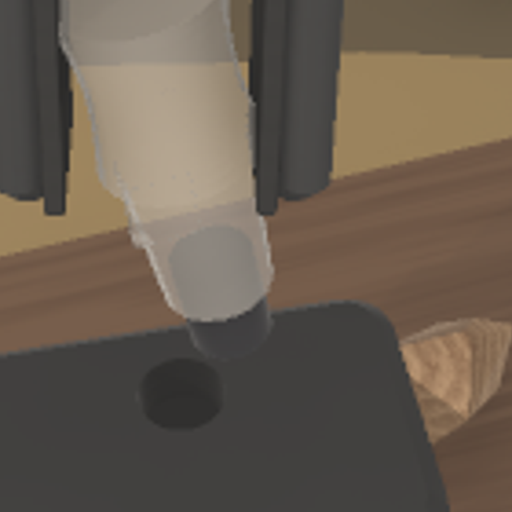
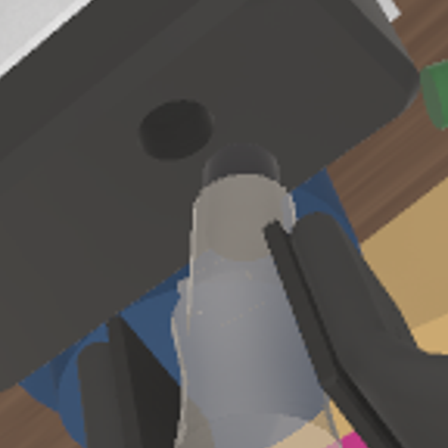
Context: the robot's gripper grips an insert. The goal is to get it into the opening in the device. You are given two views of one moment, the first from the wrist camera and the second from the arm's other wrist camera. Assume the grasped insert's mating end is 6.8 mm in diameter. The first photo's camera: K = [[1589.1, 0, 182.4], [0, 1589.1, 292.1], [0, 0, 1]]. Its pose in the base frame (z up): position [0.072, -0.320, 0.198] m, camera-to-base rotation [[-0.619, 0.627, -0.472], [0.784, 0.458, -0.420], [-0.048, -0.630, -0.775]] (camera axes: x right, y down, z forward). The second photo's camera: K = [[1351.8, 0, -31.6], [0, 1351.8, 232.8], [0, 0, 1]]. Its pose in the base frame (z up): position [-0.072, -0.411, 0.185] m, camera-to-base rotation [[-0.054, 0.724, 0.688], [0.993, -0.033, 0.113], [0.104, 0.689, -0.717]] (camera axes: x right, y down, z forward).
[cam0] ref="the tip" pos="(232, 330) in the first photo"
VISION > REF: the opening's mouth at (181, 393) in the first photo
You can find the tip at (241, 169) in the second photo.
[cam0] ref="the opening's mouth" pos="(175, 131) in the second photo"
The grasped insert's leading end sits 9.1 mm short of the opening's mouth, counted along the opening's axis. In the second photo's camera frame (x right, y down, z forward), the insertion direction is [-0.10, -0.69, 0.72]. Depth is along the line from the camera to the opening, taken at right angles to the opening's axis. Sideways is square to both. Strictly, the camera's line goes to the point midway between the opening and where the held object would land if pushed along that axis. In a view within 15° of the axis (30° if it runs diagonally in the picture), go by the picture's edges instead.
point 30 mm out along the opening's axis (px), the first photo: (161, 155)
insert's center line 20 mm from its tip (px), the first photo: (179, 145)
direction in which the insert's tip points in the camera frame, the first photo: [0.22, 0.71, 0.67]
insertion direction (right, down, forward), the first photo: [0.05, 0.63, 0.78]
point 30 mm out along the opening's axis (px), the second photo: (253, 359)
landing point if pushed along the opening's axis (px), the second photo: (217, 108)
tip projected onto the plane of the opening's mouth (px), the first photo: (234, 394)
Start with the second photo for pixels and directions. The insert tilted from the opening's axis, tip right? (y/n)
yes
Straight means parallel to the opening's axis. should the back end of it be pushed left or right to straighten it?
right
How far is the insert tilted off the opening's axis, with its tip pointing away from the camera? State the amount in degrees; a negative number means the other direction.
5
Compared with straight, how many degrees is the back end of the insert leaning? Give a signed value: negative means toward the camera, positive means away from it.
-5°
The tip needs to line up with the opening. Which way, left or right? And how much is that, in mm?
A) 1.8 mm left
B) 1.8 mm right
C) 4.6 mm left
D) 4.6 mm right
C
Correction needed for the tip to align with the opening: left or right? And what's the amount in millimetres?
4.6 mm left
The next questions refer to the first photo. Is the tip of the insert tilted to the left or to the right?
The tip is tilted to the right.
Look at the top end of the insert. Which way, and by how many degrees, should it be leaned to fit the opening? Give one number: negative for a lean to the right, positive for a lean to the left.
-10°
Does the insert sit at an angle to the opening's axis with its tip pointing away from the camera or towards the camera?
towards
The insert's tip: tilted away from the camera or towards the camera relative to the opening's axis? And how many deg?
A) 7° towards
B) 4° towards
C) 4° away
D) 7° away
A
